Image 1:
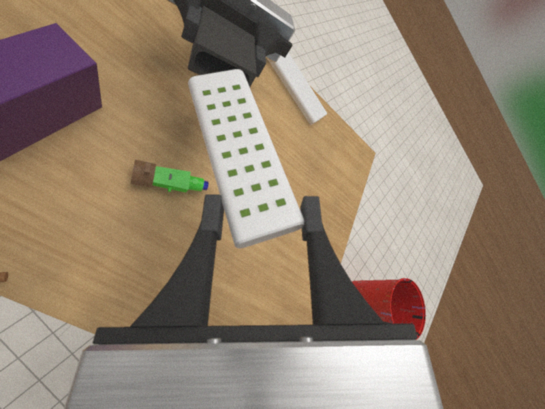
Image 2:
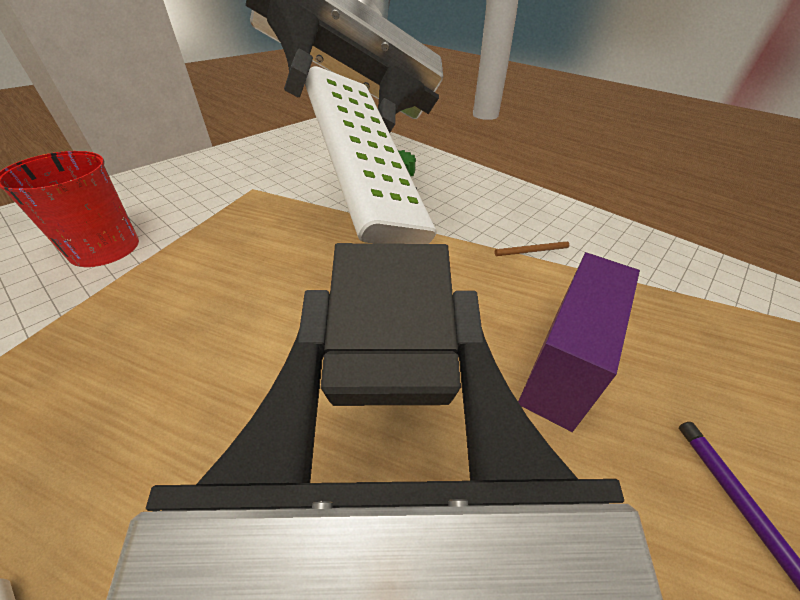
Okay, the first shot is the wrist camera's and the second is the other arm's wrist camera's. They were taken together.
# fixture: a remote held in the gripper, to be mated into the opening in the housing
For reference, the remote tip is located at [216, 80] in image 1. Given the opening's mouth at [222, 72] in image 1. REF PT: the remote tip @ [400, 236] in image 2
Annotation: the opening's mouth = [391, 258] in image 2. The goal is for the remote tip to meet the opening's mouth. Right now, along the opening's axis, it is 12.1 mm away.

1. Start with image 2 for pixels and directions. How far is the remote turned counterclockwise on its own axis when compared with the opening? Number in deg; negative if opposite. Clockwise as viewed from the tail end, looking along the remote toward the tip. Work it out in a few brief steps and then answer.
Across its tip, its midline runs from [363, 232] to [432, 240]
Matched to the opening, that would run from [359, 246] to [438, 227]
So it's rolled about 29° counterclockwise
=> 29
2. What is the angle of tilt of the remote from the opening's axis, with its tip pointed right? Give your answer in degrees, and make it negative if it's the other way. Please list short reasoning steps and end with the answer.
Tip at [400, 236]
50 mm back along its center line: [368, 160]
If it were straight, that would be at [399, 157]
The difference has a component of 31.1 px left
At about 2.01 px/mm, that's 31.1 / 2.01 = 15.5 mm
Its tail end leans asin(15.5 / 50) = 18° that way, so its tip points right
=> 18
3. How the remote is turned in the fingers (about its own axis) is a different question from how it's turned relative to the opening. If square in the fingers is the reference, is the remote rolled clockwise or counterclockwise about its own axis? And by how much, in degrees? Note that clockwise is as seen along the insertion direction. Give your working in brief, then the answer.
Across its tip, its midline runs from [363, 232] to [432, 240]
Square in the fingers, that would run from [363, 231] to [431, 241]
So it's rolled about 2° clockwise
=> 2° clockwise
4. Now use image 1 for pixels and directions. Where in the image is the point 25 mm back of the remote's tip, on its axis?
[226, 107]
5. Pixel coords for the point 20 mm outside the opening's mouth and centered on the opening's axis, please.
[221, 89]
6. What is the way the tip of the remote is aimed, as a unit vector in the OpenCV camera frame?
[-0.33, -0.87, 0.36]
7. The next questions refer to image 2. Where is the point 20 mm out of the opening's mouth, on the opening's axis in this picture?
[392, 221]
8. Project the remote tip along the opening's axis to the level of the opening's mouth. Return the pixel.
[400, 259]
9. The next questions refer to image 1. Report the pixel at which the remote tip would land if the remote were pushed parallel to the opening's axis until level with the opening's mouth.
[217, 70]
